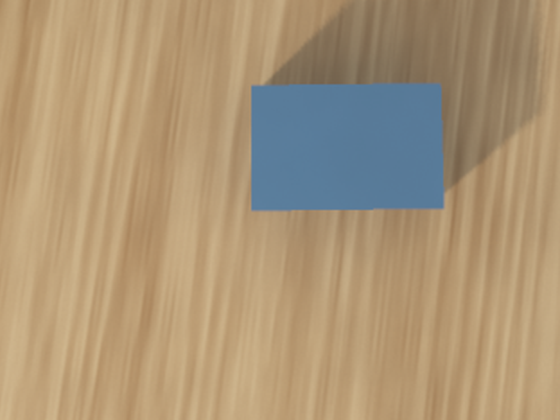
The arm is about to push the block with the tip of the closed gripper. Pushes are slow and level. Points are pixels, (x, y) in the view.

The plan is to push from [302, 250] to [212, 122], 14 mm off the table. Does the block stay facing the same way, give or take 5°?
No.

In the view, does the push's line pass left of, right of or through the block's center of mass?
Left of it

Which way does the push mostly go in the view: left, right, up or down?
up
